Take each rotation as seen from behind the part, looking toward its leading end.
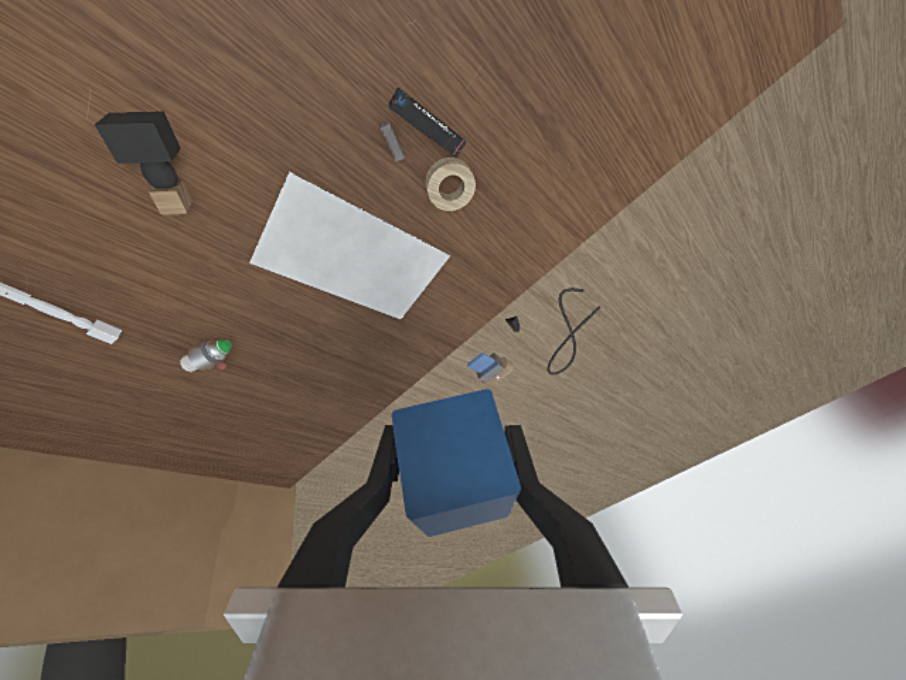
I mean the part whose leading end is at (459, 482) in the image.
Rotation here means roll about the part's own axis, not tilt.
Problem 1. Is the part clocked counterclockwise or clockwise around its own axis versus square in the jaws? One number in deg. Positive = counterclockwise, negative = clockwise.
13

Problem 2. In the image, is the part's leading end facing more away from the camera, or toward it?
Away
